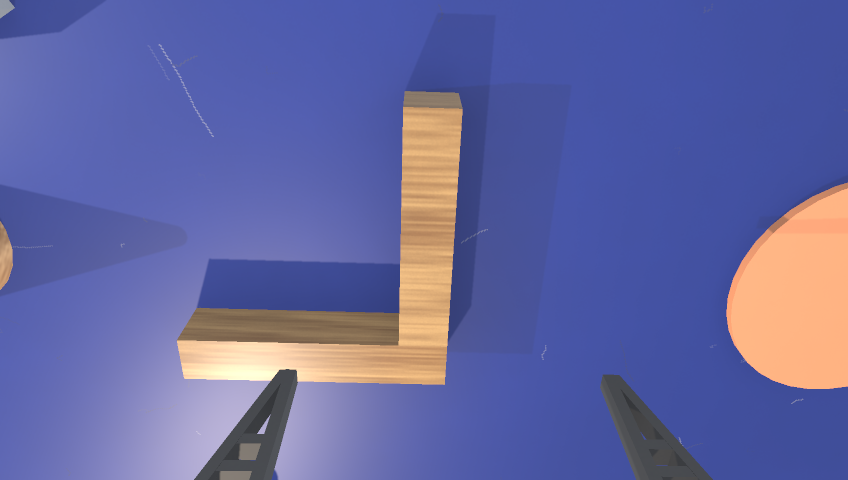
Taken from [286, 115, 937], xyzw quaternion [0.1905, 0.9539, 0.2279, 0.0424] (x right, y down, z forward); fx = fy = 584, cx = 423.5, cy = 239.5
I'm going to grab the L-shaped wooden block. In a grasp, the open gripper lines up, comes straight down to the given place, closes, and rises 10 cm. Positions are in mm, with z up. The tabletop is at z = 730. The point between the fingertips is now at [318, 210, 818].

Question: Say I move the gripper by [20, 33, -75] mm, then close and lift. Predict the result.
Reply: A finger hits the L-shaped wooden block on the way in.

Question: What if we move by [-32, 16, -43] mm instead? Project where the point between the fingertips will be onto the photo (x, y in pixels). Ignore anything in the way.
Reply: [551, 298]

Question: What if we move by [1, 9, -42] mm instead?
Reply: [451, 313]
